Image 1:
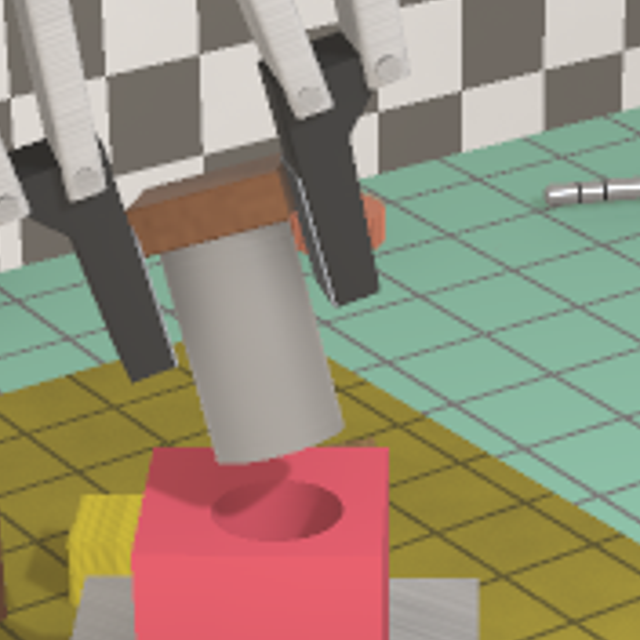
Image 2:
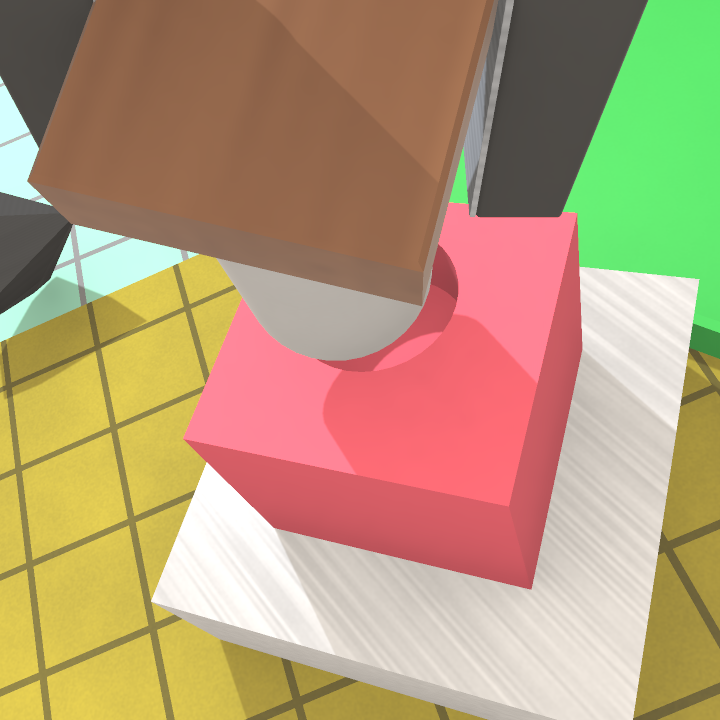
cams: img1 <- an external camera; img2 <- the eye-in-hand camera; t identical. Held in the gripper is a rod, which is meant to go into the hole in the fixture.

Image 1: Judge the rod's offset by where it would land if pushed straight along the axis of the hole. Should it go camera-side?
Yes.
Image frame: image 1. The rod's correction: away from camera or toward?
Toward the camera.
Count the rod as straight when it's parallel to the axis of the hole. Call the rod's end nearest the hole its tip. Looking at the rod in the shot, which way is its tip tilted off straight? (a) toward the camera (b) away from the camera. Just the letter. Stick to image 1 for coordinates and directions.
a
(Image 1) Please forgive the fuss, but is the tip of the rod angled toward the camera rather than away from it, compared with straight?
Yes
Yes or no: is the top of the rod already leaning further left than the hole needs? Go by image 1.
yes
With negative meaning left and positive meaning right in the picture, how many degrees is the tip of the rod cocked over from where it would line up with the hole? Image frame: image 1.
13.5°
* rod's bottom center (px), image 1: (280, 442)
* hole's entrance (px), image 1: (277, 510)
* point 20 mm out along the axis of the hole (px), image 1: (274, 415)
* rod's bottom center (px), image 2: (337, 268)
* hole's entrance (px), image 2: (372, 295)
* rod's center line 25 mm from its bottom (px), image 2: (315, 189)
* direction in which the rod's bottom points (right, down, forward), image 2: [0.06, 0.22, 0.97]
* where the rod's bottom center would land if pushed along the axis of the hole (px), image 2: (359, 318)
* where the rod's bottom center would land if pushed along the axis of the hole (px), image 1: (282, 500)
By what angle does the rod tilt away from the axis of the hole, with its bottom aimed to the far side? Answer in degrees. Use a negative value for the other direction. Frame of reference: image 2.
19.6
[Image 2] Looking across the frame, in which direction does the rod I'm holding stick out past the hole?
To the left.
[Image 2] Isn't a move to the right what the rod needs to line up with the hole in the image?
Yes
